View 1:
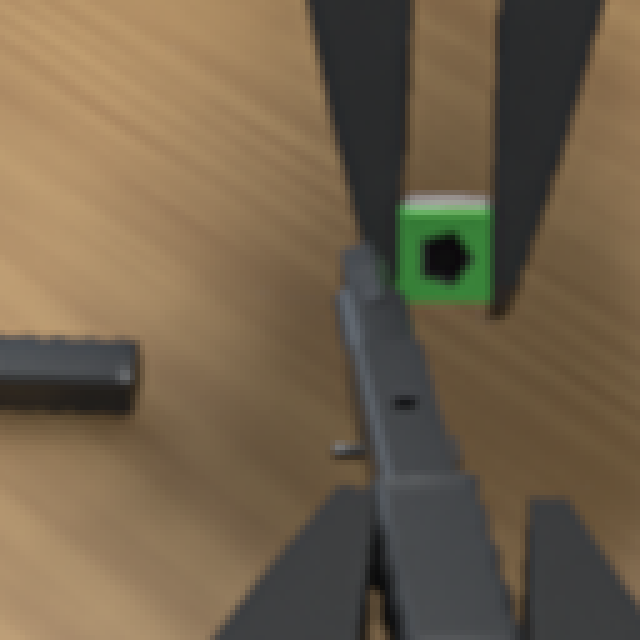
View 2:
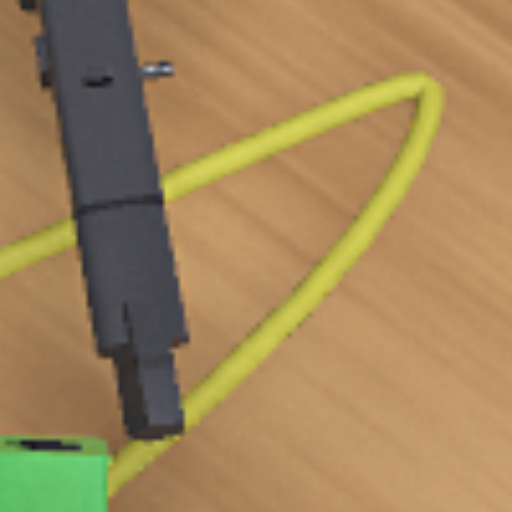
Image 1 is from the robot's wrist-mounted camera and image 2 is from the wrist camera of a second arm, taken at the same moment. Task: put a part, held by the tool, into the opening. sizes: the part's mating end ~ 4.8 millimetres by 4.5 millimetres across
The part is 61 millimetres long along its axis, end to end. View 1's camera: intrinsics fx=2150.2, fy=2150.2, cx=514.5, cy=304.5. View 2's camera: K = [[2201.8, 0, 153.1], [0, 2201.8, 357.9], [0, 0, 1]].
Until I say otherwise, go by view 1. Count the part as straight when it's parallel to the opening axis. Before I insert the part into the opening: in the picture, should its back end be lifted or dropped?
Lifted

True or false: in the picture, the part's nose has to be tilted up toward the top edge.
False

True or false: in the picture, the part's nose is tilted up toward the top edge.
True

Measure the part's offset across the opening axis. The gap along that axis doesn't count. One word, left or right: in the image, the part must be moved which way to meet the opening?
right

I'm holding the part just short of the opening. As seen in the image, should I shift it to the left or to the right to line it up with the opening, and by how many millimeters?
To the right, 8 mm

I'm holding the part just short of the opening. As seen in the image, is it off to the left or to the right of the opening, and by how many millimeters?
To the left, 8 mm

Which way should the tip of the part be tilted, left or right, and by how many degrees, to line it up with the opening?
Right, 10 degrees

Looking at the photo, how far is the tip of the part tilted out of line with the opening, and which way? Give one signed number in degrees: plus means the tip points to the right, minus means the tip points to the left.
-10°

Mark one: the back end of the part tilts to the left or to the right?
right
